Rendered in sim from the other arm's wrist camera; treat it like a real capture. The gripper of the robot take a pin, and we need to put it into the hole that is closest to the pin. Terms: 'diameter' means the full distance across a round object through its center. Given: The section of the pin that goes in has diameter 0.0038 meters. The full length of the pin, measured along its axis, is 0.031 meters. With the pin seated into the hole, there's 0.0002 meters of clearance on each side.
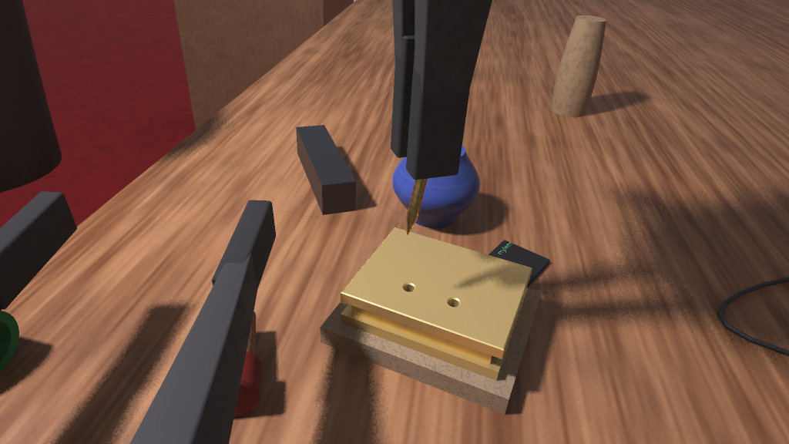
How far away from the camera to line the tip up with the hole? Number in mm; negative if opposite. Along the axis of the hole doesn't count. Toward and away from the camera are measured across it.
3.8

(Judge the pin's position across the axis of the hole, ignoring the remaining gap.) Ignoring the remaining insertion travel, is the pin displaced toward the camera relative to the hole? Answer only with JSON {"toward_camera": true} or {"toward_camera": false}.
{"toward_camera": true}

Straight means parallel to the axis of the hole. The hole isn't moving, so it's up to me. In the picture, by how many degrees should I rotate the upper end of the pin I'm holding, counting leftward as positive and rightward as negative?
9°

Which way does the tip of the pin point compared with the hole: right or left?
Left

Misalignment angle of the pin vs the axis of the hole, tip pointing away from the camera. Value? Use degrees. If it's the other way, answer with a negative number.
-24

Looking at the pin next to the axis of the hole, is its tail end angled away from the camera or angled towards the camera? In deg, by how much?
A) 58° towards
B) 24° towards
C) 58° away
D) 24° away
D

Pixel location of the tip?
[407, 234]

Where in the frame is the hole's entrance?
[409, 287]

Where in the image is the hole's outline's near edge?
[408, 290]

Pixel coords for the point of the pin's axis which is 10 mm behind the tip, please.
[414, 205]

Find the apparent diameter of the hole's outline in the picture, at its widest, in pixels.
11

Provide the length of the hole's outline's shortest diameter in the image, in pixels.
7

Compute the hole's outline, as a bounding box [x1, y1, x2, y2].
[403, 283, 414, 290]

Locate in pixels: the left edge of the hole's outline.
[403, 286]

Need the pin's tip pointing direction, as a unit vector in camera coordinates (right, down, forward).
[-0.24, 0.96, 0.17]

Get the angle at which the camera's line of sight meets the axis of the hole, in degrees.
49

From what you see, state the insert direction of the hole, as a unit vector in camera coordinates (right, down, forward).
[-0.05, 0.84, 0.55]

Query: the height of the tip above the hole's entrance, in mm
26.0

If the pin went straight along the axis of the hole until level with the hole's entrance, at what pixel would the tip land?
[402, 293]

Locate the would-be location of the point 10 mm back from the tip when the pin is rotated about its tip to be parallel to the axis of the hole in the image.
[409, 209]
